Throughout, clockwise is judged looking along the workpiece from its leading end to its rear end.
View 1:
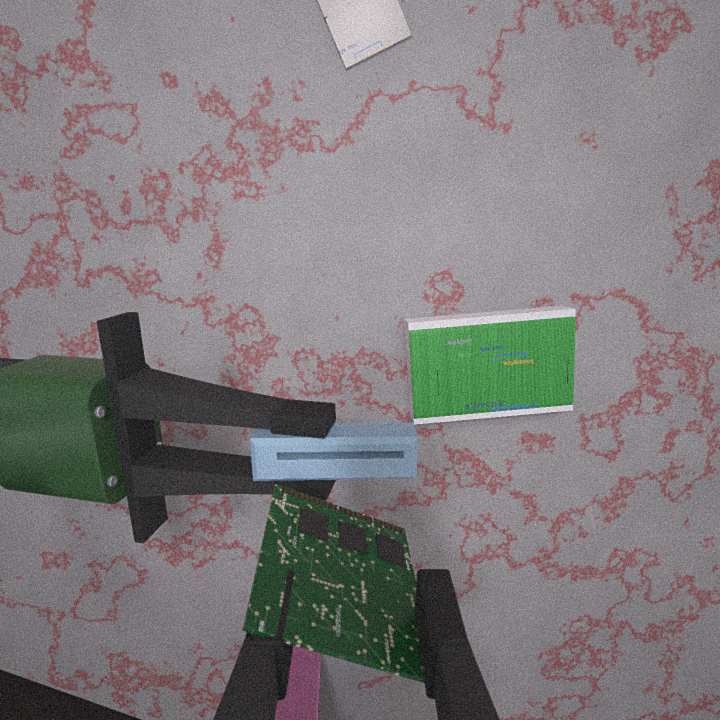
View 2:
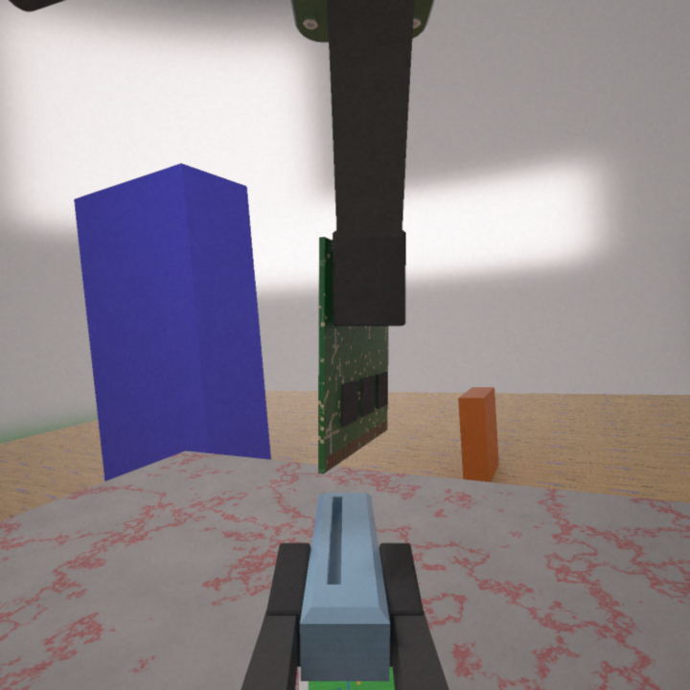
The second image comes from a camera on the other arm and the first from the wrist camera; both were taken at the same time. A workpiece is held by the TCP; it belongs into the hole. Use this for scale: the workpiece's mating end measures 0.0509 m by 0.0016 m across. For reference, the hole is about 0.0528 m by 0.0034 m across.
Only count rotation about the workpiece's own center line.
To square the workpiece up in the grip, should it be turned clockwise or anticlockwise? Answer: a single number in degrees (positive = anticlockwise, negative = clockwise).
-24
